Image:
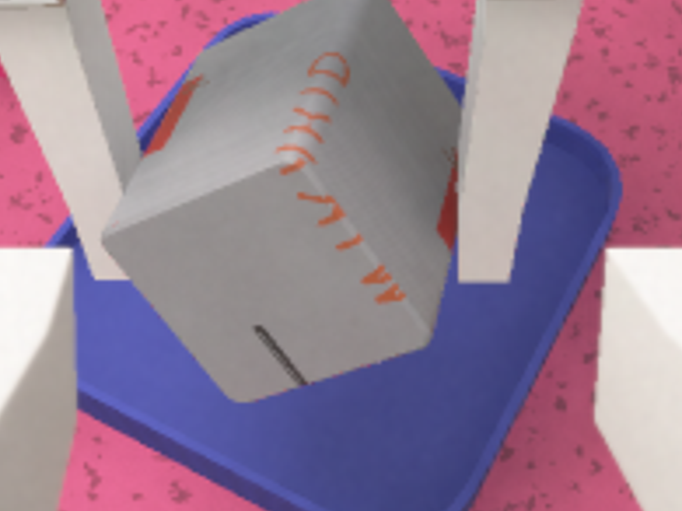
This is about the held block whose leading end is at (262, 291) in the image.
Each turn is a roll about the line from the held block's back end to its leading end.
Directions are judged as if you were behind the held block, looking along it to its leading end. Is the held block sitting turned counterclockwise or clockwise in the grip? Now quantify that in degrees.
Clockwise, 31°
